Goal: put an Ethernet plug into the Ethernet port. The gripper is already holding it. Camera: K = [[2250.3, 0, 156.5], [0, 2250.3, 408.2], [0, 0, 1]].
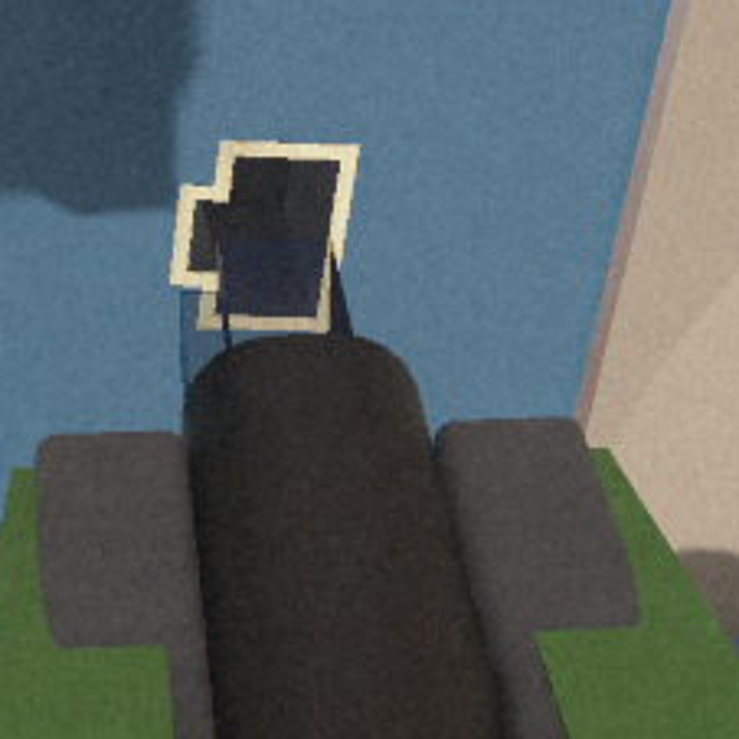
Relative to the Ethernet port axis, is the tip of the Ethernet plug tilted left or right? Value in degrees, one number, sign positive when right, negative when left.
3

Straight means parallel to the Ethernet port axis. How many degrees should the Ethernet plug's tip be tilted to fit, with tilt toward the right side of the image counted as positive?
-3°

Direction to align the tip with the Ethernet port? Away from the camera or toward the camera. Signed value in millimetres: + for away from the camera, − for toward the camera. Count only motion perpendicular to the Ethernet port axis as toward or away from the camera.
4.0

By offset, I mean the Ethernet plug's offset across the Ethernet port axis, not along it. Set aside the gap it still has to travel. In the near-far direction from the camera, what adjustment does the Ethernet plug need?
Move it farther from the camera.

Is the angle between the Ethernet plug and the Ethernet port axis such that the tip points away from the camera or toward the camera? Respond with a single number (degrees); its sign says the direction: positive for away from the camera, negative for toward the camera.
1

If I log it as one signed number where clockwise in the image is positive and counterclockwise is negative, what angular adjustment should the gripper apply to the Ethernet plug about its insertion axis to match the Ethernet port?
6°

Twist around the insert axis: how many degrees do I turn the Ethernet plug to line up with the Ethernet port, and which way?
6°, clockwise
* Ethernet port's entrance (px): [276, 238]
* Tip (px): [272, 322]
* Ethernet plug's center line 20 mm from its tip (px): [307, 524]
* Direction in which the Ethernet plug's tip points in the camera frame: [-0.05, -0.56, 0.83]
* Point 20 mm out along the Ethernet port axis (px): [325, 407]
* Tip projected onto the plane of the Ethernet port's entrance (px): [237, 194]
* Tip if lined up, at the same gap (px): [314, 369]
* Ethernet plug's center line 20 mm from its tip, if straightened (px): [327, 524]
